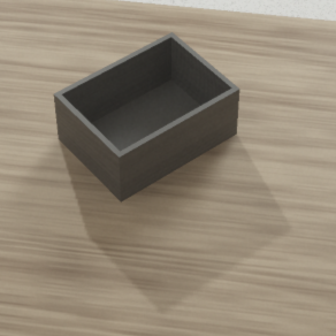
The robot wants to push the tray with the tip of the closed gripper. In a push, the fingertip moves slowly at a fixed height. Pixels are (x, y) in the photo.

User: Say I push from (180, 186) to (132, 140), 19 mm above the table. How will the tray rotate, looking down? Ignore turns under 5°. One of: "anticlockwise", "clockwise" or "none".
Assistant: clockwise
